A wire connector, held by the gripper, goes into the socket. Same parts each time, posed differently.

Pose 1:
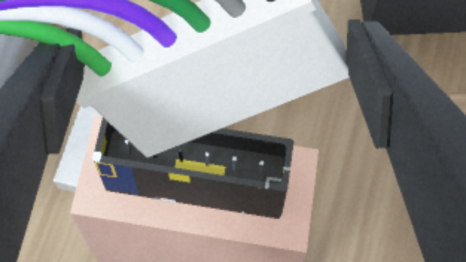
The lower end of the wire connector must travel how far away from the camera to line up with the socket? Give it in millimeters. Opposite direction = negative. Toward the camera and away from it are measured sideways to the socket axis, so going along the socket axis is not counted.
6

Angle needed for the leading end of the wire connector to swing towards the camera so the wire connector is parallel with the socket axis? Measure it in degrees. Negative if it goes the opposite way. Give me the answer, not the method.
-12.0

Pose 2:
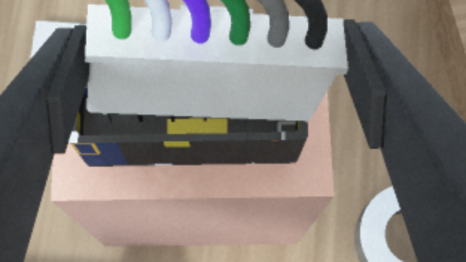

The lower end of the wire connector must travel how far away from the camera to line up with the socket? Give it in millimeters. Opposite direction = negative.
-1

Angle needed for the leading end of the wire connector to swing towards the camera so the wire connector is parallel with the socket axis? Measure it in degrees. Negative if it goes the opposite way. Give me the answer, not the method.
-9.8

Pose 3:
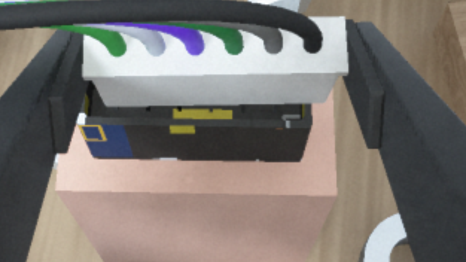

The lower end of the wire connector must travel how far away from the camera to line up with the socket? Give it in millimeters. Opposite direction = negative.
0

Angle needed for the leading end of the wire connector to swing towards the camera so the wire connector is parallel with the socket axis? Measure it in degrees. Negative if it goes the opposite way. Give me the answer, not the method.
6.6

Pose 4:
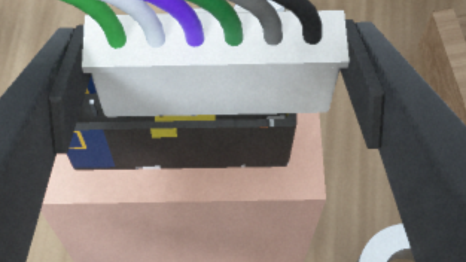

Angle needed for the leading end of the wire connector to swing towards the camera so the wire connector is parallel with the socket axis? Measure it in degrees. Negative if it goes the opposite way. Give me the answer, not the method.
-0.2

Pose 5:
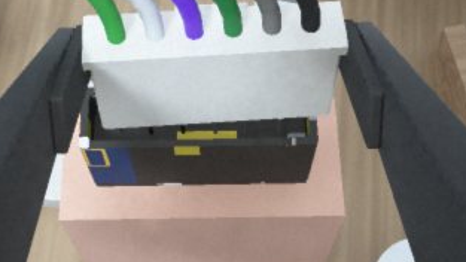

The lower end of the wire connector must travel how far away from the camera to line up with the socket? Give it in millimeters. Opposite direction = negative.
0

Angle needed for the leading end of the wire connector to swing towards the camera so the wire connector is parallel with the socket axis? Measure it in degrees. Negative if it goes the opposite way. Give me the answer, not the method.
-8.3

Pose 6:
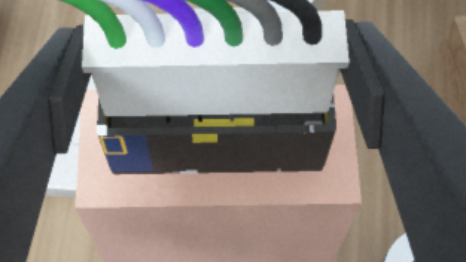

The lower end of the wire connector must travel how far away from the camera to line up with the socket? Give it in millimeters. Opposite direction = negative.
0

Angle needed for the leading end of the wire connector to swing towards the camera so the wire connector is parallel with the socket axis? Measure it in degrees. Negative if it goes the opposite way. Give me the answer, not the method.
0.0

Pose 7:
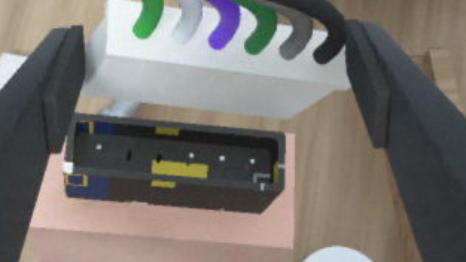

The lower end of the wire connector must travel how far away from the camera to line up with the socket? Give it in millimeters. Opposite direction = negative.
-6

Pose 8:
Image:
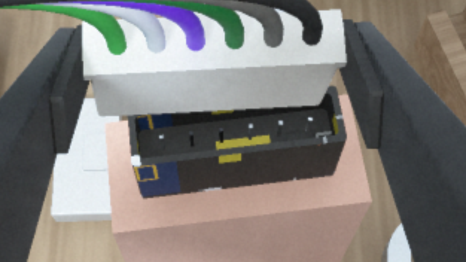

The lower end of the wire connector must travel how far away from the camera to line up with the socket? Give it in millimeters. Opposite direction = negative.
2

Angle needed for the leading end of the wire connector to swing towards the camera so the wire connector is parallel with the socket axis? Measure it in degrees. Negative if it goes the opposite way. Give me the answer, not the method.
3.6
